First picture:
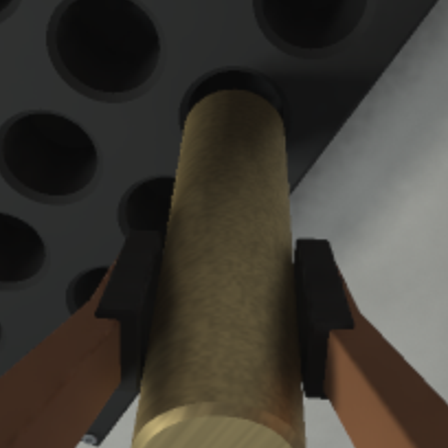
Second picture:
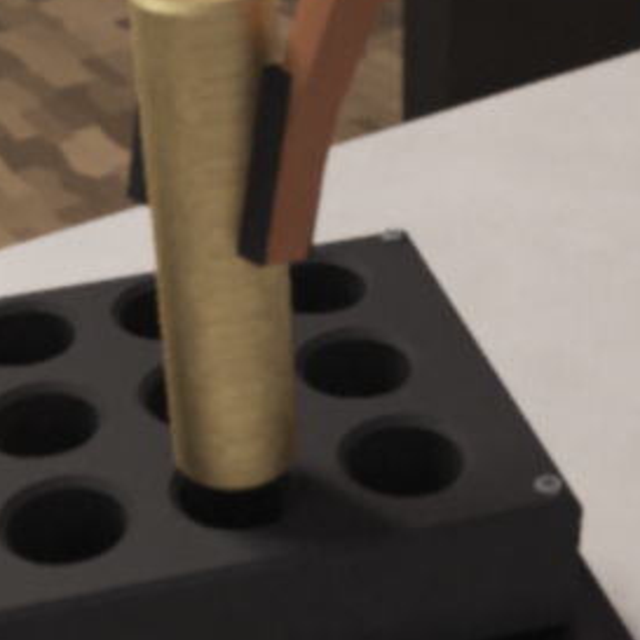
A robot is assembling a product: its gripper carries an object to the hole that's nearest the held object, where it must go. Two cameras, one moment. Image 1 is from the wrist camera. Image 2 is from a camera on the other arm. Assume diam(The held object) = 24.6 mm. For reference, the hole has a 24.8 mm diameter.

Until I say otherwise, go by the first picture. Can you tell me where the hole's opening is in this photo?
(235, 119)
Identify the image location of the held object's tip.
(234, 134)
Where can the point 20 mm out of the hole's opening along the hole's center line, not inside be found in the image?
(233, 158)
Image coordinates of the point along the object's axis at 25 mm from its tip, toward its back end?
(231, 187)
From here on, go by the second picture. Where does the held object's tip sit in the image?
(235, 455)
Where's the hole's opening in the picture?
(238, 485)
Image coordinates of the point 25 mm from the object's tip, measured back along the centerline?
(228, 352)
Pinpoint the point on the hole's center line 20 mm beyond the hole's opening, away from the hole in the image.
(232, 406)
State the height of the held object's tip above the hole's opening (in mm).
7.9 mm
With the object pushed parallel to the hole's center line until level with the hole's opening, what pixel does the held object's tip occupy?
(238, 485)
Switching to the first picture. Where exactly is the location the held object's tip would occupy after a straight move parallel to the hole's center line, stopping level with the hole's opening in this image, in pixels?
(235, 119)
